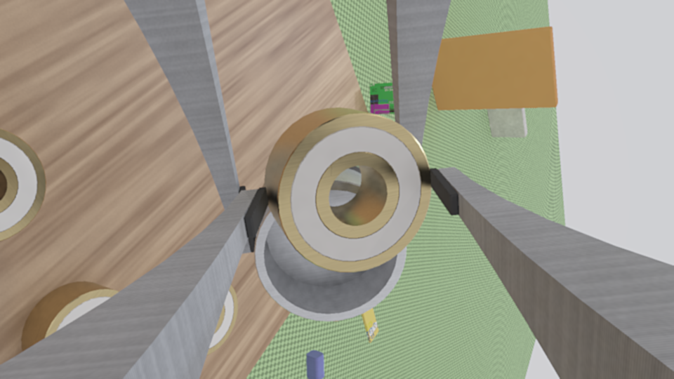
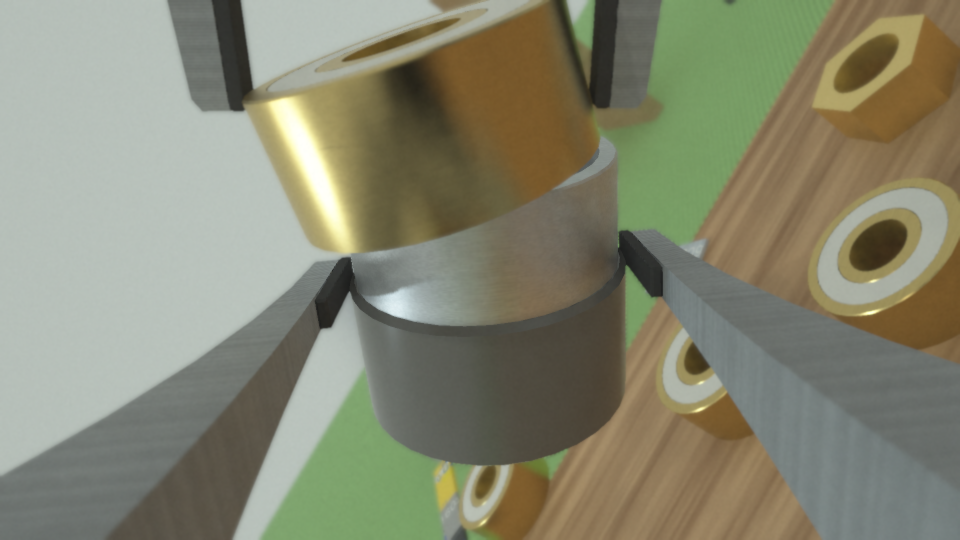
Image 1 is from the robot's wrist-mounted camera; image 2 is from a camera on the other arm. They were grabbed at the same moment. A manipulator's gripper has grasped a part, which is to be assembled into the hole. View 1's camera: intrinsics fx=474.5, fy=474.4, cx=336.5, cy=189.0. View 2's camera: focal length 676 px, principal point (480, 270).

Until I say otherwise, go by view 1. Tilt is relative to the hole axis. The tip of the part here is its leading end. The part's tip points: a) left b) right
a

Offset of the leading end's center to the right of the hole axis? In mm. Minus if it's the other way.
7.7

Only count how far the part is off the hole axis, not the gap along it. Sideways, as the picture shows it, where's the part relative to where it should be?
Too far right

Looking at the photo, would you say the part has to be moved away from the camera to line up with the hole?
Yes

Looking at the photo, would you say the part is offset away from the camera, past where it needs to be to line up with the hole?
No
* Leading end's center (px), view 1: (335, 180)
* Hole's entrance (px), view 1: (331, 254)
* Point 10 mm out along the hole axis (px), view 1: (334, 267)
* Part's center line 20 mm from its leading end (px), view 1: (358, 195)
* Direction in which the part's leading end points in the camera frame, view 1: [-0.31, -0.24, 0.92]
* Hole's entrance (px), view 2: (476, 157)
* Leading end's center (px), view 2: (449, 176)
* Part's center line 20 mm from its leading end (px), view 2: (402, 43)
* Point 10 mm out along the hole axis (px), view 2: (470, 103)
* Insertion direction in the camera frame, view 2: [0.09, 0.90, 0.43]
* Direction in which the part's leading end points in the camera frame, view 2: [0.31, 0.86, 0.42]
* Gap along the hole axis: 5.1 mm
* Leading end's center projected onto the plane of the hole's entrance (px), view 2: (453, 209)
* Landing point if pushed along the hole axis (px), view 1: (334, 175)

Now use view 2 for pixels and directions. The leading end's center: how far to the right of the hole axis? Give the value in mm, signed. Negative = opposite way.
-4.7

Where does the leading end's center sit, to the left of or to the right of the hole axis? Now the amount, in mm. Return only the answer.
Left, 4.7 mm
